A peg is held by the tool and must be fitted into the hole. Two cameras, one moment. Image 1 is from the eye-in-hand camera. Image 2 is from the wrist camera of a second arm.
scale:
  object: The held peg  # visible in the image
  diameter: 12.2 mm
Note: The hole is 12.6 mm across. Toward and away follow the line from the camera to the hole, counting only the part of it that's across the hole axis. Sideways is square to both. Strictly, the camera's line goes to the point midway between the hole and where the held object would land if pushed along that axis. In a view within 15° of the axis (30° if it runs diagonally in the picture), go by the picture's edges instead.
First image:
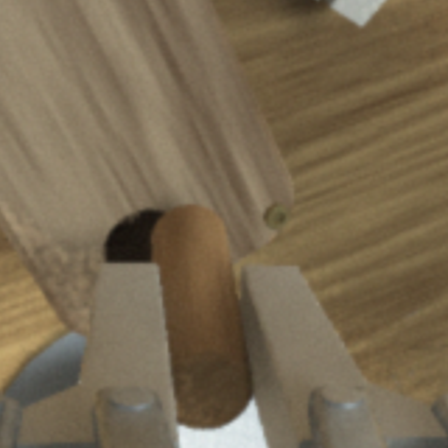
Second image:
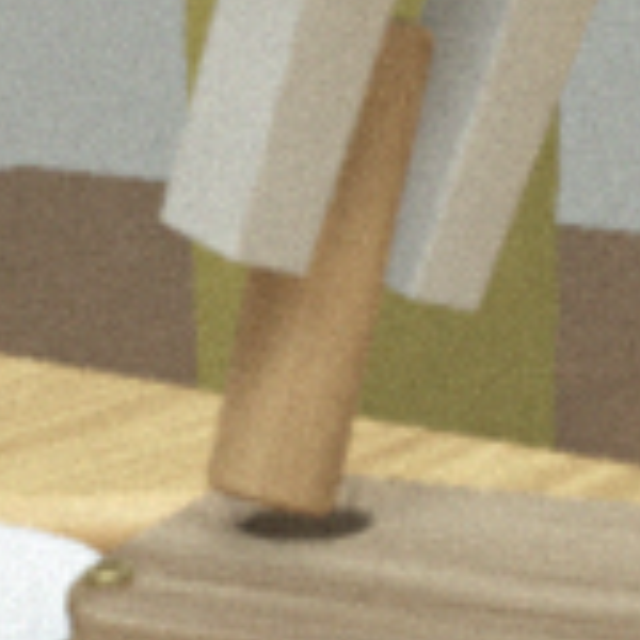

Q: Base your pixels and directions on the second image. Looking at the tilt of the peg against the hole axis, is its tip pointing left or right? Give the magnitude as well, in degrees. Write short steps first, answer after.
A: Tip at (269, 500)
20 mm back along its center line: (314, 283)
If it were straight, that would be at (262, 282)
The difference has a component of 51.8 px right
At about 11.24 px/mm, that's 51.8 / 11.24 = 4.6 mm
Its rear end leans asin(4.6 / 20) = 13° that way, so its tip points left
Final answer: left, 13°
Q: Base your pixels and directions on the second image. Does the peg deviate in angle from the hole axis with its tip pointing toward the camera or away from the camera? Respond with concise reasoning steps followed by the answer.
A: If it were straight, the peg would be seen about 73° from end-on
It's seen about 84° from end-on
Its rear end leans 84 - 73 = 11° away from the camera, so its tip points toward the camera
Final answer: toward
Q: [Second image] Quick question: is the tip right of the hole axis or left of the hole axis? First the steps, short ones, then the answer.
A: Tip at (269, 500), hole at (305, 520)
Gap along the axis ≈ 4.0 mm
Pushed straight in, it lands at (270, 541)
Its miss has a component of 35.0 px left
Scale that way ≈ 10.7 px/mm
Offset = 35.0 / 10.7 = 3.3 mm
Final answer: left
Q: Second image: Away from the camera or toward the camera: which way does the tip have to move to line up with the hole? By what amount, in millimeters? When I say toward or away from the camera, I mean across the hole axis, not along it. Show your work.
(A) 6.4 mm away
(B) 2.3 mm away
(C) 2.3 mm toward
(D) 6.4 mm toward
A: The second image: tip at (269, 500), hole at (305, 520)
The first image: tip at (189, 235), hole at (142, 246)
Let g be the gap along the axis, d the offset away from the second image's camera, and s the offset to the right in the second image
s ≈ -3.3 mm
In the second image it looks 1.9 mm out along the axis: 0.95 g + 0.3 d = 1.9
In the first image it looks 7.2 mm across the axis (right is positive): -0.94 d - 0.35 s = 7.2
Solving: g = 4.0 mm, d = -6.4 mm
Final answer: A
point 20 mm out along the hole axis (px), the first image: (183, 308)
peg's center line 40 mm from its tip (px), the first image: (205, 378)
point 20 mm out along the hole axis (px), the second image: (300, 311)
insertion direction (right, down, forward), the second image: [0.01, 0.93, 0.37]
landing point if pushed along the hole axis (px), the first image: (180, 224)
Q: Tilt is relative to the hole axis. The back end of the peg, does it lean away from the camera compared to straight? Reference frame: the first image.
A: No
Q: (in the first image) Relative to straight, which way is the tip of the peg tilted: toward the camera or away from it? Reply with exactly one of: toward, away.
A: away
